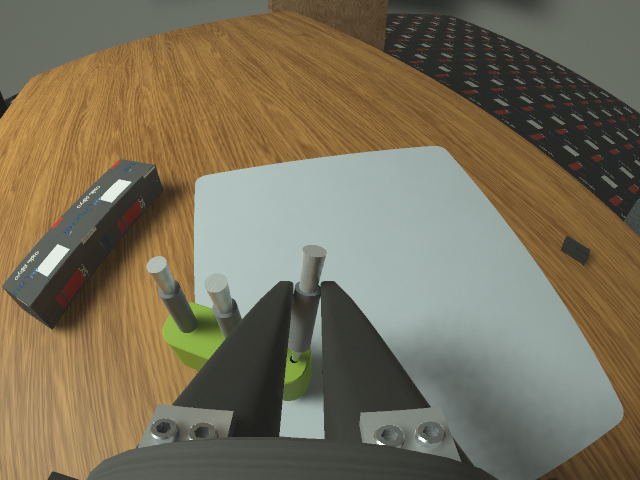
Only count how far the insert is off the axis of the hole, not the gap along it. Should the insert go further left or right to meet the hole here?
left
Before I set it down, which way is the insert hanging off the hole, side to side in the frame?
Right
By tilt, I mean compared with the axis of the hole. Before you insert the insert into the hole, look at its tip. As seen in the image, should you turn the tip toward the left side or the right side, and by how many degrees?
The right side, 12 degrees
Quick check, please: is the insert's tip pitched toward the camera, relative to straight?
Yes
